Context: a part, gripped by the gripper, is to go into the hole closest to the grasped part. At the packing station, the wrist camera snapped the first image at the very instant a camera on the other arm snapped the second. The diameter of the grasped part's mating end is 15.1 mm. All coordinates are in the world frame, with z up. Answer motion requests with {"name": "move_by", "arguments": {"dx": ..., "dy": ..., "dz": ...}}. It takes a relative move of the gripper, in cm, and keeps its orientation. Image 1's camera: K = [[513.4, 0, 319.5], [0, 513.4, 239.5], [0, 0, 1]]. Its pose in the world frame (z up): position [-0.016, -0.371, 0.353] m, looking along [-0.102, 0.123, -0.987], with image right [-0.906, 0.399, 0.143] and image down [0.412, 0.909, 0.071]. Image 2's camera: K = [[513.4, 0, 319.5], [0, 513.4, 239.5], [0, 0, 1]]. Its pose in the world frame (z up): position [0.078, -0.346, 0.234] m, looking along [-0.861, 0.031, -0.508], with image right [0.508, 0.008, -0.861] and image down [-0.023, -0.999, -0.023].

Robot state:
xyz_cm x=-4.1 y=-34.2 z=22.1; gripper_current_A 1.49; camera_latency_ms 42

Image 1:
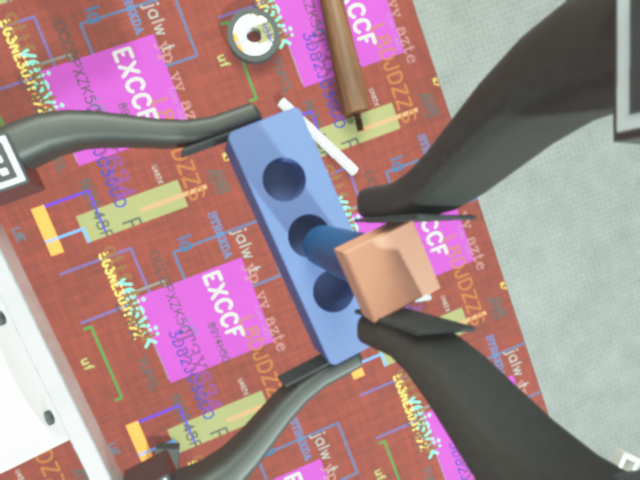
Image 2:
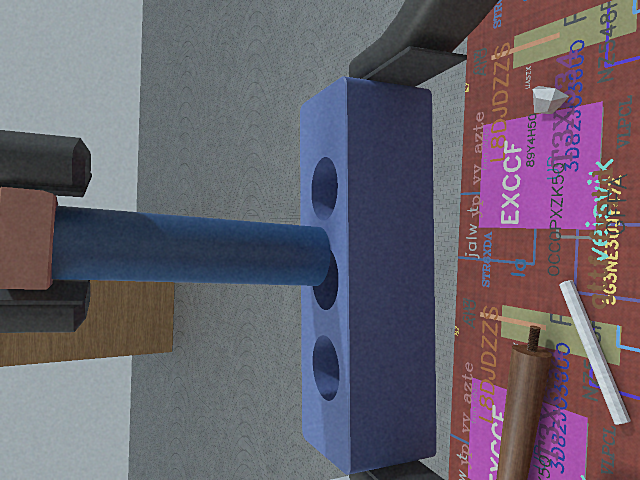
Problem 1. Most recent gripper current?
1.49 A

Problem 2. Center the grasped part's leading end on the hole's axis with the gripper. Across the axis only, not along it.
{"name": "move_by", "arguments": {"dx": 0.3, "dy": -0.5, "dz": 0.0}}
